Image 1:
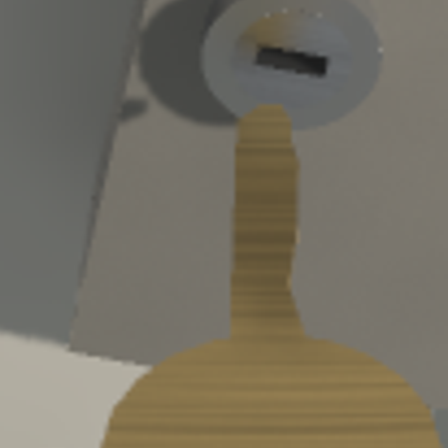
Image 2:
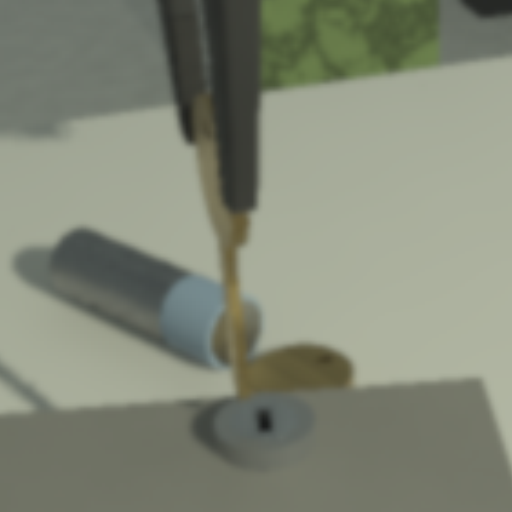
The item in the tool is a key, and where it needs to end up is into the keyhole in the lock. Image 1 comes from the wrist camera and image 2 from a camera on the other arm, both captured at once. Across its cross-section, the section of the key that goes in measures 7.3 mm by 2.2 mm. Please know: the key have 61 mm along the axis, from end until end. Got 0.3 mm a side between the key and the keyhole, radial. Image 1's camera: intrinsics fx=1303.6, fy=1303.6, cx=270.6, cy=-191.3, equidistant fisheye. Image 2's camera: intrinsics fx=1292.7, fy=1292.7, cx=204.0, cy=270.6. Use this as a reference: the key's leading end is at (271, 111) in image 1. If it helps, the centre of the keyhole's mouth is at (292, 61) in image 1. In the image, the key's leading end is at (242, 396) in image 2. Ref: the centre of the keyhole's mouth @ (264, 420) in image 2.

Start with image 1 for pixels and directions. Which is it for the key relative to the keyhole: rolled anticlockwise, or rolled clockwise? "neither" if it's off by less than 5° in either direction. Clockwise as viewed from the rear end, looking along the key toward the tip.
anticlockwise
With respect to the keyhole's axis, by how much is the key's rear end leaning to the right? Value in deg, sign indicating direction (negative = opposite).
0
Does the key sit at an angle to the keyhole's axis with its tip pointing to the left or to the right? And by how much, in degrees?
0°
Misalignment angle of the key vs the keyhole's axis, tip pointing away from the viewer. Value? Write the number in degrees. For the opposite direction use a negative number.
0
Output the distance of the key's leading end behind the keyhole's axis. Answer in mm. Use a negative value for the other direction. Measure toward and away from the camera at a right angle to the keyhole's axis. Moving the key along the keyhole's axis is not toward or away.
3.3
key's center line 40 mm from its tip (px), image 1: (271, 398)
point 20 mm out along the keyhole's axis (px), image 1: (294, 180)
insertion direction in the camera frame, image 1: [0.00, -0.42, 0.91]
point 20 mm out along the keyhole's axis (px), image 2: (256, 331)
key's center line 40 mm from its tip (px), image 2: (224, 210)
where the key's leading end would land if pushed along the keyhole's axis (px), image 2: (244, 417)
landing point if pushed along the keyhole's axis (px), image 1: (271, 84)
